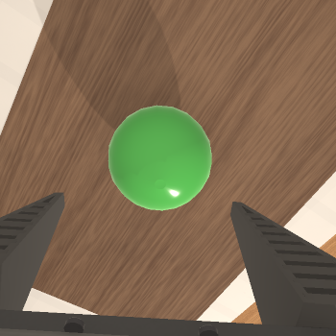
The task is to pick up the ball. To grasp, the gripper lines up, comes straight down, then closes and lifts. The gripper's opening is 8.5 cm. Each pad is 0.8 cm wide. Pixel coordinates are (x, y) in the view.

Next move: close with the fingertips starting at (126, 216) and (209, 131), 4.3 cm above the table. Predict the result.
It's held firmly, and lifts cleanly.
